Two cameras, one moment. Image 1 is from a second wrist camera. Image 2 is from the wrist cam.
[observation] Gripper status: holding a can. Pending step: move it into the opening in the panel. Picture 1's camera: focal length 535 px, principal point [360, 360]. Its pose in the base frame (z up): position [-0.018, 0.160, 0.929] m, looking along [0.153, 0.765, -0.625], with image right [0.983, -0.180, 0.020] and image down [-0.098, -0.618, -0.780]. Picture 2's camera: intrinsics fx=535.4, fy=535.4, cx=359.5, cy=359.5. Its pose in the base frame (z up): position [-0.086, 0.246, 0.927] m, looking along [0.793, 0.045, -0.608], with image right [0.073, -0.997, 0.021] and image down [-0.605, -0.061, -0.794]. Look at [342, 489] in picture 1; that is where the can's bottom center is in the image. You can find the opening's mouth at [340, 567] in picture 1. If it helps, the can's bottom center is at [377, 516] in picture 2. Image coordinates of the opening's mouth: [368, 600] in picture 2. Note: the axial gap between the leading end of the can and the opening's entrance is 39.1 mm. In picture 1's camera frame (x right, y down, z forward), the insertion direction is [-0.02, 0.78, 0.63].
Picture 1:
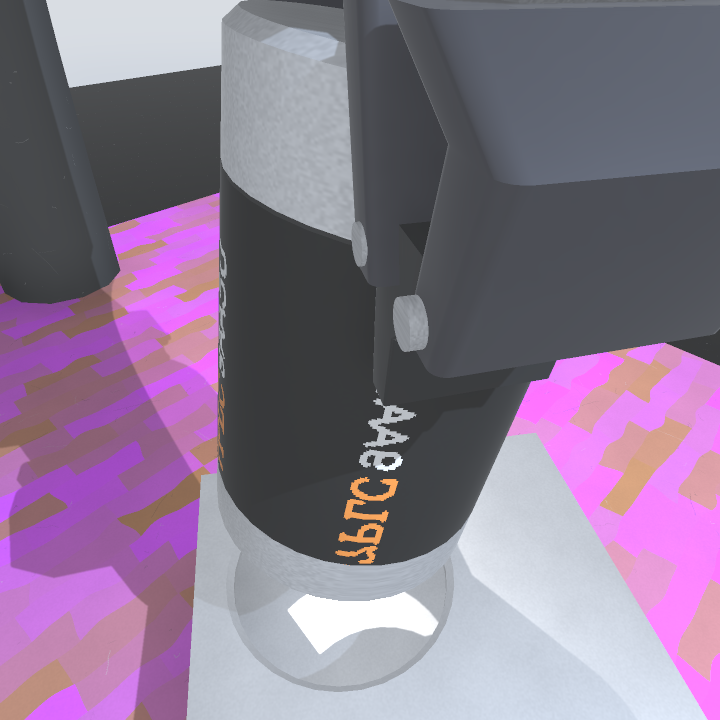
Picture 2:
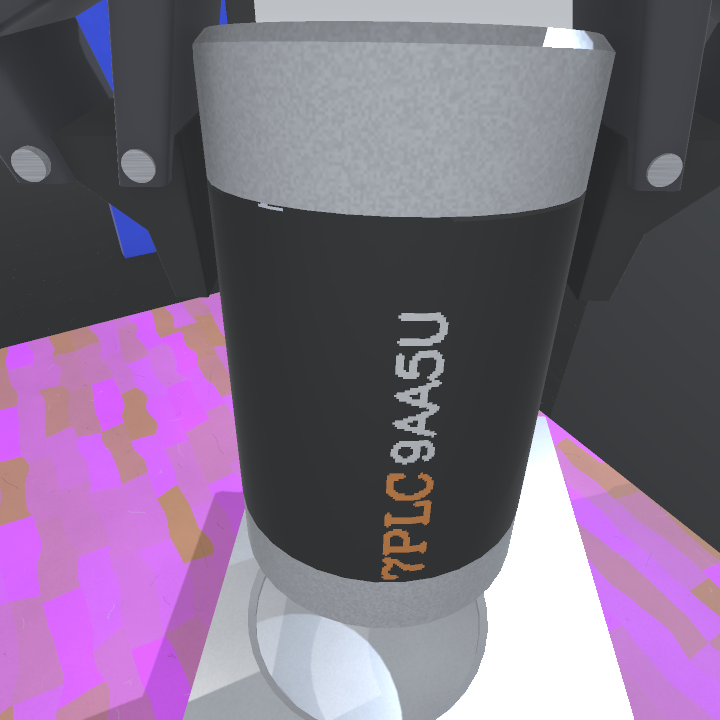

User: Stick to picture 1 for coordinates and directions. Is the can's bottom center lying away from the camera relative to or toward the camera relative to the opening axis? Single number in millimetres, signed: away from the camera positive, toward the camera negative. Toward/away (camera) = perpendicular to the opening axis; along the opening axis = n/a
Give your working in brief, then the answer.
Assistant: Picture 1: bottom at [342, 489], opening at [340, 567]
Picture 2: bottom at [377, 516], opening at [368, 600]
Let g be the gap along the axis, d the offset away from picture 1's camera, and s the offset to the right in picture 1
s ≈ 0.5 mm
In picture 1 it looks 18.6 mm out along the axis: 0.5 g + 0.87 d = 18.6
In picture 2 it looks 1.2 mm across the axis (right is positive): -0.99 d + 0.16 s = 1.2
Solving: g = 39.2 mm, d = -1.1 mm
So: -1.1
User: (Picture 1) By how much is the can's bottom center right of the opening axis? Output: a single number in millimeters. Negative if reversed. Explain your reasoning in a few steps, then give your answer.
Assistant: Bottom at [342, 489], opening at [340, 567]
Gap along the axis ≈ 39.1 mm
Pushed straight in, it lands at [342, 570]
Its miss has a component of 1.7 px right
Scale that way ≈ 3.3 px/mm
Offset = 1.7 / 3.3 = 0.5 mm
So: 0.5
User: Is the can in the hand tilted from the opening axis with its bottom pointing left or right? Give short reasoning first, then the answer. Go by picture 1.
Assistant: Bottom at [342, 489]
30 mm back along its center line: [361, 401]
If it were straight, that would be at [342, 404]
The difference has a component of 19.5 px right
At about 4.49 px/mm, that's 19.5 / 4.49 = 4.3 mm
Its rear end leans asin(4.3 / 30) = 8° that way, so its bottom points left
So: Left
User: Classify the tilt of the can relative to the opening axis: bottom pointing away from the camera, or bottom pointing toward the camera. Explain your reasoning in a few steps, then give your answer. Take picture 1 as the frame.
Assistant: If it were straight, the can would be seen about 38° from end-on
It's seen about 41° from end-on
Its rear end leans 41 - 38 = 3° away from the camera, so its bottom points toward the camera
So: Toward
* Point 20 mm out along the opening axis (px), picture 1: [340, 528]
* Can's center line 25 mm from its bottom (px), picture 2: [381, 433]
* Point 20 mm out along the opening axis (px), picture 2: [370, 561]
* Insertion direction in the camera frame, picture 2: [-0.02, 0.79, 0.61]
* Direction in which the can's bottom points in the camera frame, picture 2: [-0.02, 0.88, 0.48]
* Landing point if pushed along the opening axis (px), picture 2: [372, 599]
